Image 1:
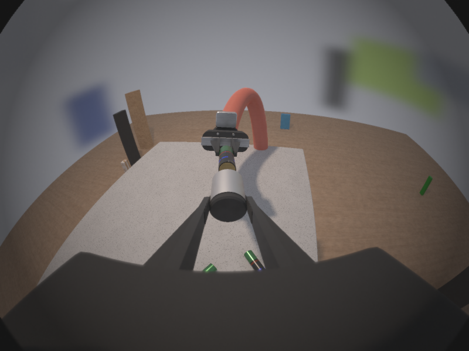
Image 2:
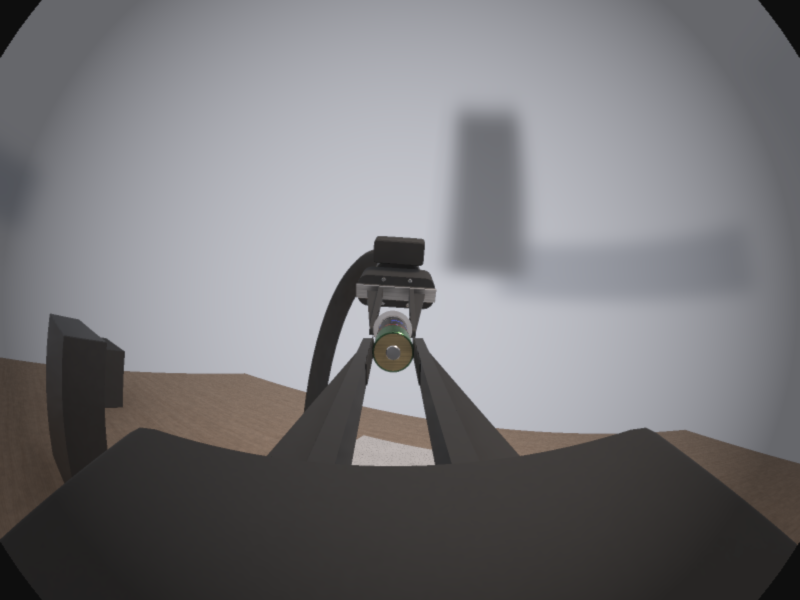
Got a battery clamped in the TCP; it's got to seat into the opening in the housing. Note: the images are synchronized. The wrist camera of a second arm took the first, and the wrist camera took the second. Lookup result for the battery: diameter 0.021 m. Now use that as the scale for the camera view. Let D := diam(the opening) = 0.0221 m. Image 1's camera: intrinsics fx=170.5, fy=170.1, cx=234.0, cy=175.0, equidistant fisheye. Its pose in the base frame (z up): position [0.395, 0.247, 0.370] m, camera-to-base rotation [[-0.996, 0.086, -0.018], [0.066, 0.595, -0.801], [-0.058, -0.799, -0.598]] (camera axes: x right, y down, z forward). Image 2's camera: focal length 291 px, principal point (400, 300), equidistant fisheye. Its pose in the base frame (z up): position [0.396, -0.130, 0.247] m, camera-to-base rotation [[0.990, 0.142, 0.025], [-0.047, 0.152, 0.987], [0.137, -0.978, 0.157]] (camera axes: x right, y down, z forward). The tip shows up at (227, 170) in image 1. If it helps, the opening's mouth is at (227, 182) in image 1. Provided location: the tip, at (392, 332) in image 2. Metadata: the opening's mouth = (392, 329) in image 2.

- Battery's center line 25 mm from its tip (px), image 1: (226, 162)
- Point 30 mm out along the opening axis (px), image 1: (227, 167)
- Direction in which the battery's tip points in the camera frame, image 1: [0.06, 0.43, -0.90]
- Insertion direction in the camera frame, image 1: [0.05, 0.57, -0.82]
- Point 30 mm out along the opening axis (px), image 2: (392, 329)
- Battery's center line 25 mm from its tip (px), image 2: (392, 337)
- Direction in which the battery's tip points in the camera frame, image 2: [-0.03, -0.04, 1.00]
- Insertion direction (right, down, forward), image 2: [-0.02, 0.12, 0.99]
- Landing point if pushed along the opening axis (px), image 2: (392, 332)
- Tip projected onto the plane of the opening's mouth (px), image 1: (227, 183)
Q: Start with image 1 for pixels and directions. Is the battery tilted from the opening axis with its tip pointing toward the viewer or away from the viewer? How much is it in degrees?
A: 9° toward
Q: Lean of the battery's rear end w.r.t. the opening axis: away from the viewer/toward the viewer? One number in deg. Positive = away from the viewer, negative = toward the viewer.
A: 9
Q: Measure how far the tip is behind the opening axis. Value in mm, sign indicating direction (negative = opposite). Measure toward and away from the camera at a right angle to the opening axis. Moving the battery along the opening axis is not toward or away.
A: 2
